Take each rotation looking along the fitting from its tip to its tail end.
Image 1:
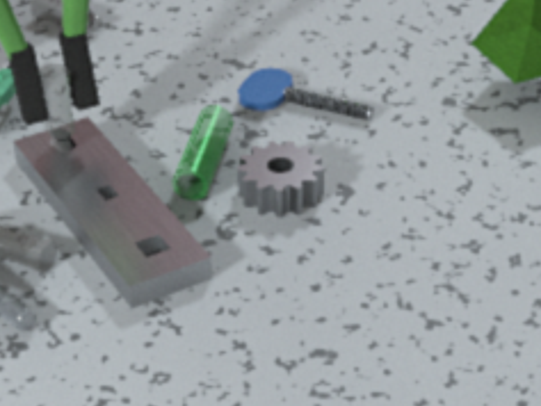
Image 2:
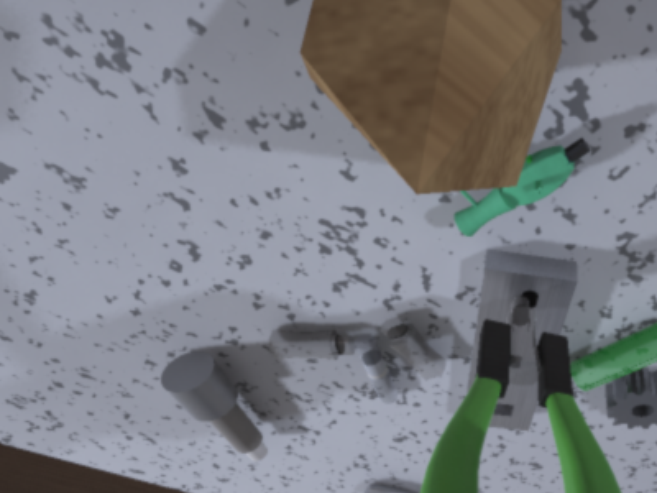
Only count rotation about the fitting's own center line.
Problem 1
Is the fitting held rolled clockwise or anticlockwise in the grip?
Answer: clockwise
